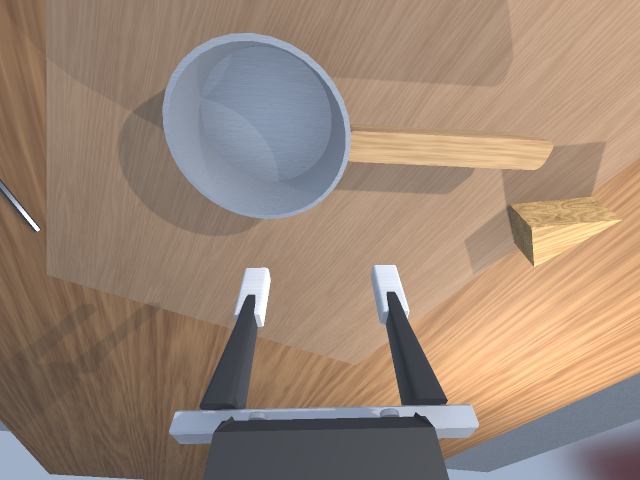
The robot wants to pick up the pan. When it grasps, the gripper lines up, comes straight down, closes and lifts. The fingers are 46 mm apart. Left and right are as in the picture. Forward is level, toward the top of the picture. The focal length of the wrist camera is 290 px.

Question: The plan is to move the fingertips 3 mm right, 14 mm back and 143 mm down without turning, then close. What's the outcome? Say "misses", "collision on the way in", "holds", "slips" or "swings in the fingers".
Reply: swings in the fingers

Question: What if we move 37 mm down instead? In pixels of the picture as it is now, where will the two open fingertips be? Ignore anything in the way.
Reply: [277, 225] and [361, 223]

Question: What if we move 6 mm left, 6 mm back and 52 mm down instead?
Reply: [271, 217] and [347, 215]

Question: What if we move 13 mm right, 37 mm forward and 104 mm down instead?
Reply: [303, 115] and [374, 113]

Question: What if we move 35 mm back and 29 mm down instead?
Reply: [281, 278] and [357, 276]

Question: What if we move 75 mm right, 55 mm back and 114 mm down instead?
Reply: [377, 221] and [429, 220]

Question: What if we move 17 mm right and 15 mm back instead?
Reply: [309, 295] and [403, 293]

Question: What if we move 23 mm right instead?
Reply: [321, 273] and [422, 271]

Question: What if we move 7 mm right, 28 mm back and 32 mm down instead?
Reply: [292, 266] and [369, 265]
